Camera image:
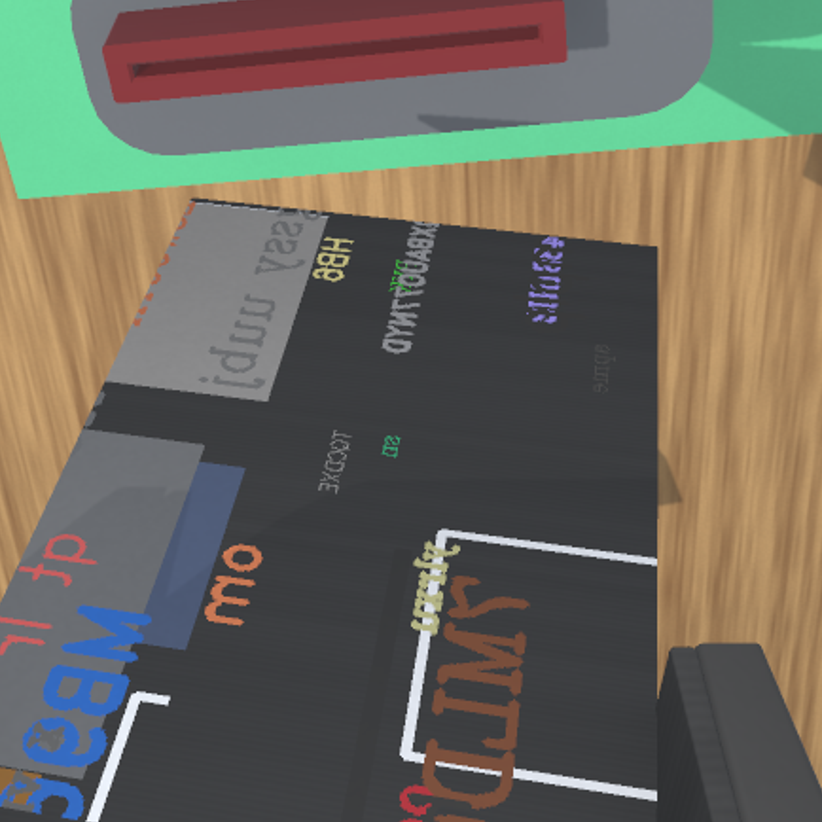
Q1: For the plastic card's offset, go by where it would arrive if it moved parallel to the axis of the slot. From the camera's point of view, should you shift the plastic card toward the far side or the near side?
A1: The near side
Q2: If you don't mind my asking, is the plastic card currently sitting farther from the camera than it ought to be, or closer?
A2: farther
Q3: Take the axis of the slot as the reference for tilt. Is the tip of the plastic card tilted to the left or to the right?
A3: The tip is tilted to the right.
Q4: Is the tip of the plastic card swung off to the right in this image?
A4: Yes.
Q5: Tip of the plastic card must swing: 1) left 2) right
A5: 1
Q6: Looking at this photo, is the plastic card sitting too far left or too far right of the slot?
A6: It's sitting too far right.
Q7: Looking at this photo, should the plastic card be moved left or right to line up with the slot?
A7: It should be moved left.
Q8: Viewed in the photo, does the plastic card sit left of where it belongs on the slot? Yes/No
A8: No
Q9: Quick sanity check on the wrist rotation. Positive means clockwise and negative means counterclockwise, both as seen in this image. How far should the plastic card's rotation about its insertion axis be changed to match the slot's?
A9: -8.8°
